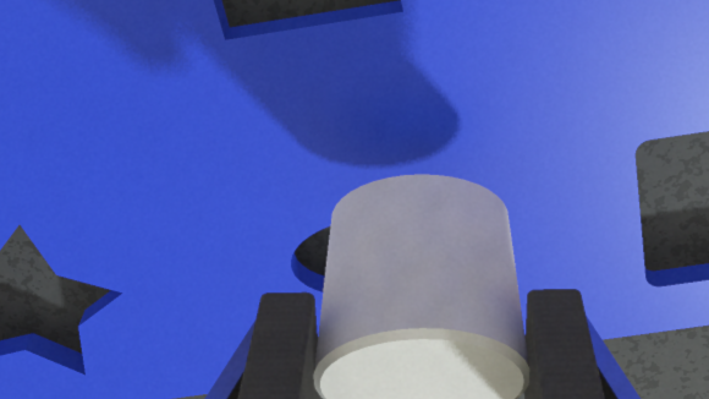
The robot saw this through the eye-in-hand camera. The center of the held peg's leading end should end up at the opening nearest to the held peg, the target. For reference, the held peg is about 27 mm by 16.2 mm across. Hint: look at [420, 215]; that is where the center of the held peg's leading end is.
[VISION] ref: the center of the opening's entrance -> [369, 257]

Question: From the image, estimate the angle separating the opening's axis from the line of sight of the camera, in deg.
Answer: 37.9°
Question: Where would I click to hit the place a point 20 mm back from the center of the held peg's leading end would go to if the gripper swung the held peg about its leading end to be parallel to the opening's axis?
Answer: [421, 301]
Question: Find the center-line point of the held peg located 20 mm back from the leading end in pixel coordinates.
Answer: [421, 301]
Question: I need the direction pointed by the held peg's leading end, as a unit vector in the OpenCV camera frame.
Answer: [-0.02, -0.48, 0.88]
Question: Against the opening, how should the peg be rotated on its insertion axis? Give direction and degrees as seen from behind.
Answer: Anticlockwise 9.0°
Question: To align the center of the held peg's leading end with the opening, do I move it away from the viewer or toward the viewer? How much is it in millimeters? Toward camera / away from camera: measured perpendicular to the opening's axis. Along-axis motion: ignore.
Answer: away, 17.8 mm
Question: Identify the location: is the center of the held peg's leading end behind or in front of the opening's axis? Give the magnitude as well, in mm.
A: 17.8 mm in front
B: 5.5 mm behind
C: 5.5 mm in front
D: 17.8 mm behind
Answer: A
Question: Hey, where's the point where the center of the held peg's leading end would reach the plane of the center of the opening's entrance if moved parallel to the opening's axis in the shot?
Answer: [419, 171]
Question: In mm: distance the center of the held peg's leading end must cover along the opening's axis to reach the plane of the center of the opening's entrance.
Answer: 12.3 mm
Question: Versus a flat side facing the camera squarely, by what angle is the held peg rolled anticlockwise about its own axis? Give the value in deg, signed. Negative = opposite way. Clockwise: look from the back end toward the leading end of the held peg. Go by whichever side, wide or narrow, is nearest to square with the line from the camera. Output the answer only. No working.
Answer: 0.2
